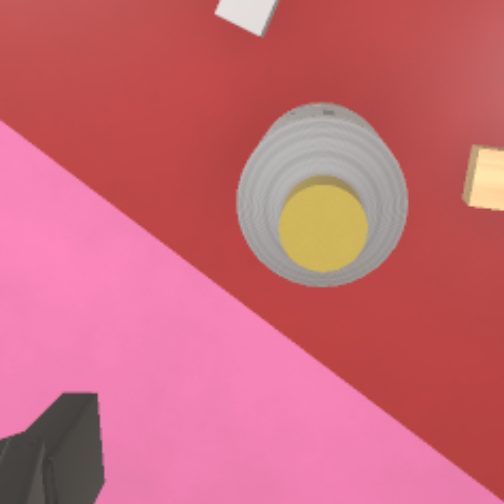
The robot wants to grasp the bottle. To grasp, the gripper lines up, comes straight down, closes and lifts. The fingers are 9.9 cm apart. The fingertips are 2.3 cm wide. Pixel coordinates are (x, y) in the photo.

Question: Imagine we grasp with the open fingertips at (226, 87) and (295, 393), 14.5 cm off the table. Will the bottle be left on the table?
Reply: Yes.
